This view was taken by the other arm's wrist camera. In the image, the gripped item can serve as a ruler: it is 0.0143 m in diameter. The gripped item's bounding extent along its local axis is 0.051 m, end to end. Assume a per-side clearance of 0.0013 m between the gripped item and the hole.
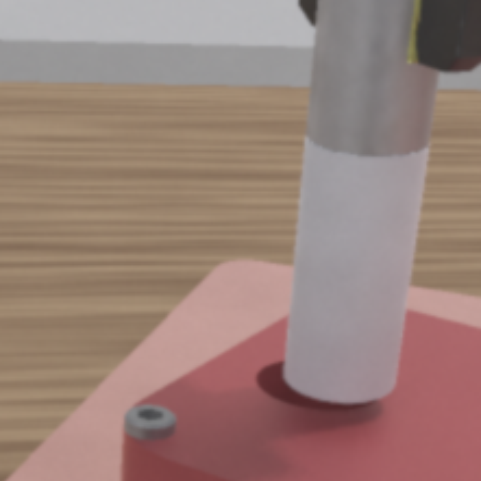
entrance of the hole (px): (318, 383)
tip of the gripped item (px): (339, 380)
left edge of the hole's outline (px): (256, 376)
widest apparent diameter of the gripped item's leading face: 112 px
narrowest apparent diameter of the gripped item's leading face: 48 px
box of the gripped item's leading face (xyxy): [283, 356, 394, 405]
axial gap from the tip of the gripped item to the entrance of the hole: 3 mm
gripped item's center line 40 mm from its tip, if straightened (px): (384, 55)
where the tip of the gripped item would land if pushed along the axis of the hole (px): (336, 401)
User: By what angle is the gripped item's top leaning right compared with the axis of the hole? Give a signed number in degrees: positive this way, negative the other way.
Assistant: -1
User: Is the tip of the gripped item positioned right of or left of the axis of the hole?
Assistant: right
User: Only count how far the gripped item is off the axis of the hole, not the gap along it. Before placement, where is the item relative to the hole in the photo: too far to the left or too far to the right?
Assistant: It's too far to the right.
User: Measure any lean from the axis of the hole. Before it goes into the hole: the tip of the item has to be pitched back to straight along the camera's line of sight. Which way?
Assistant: Toward the lens
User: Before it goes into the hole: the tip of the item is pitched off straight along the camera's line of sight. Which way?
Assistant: Away from the lens
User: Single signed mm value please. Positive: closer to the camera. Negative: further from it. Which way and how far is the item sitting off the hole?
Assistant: 5
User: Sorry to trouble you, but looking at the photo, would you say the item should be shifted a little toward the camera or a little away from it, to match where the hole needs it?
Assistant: away
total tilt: 3°
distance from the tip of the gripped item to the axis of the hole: 6 mm
